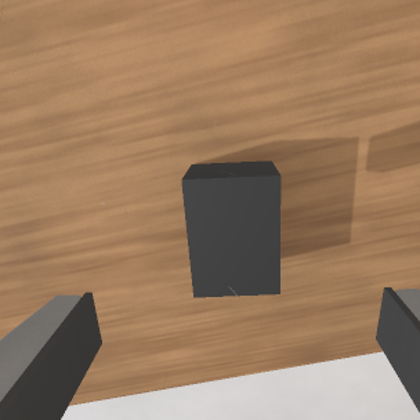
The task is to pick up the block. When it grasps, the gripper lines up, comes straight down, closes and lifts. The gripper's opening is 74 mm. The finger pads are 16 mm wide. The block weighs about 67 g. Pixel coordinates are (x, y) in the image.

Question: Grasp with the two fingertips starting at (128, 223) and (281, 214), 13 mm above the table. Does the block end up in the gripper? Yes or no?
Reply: Yes
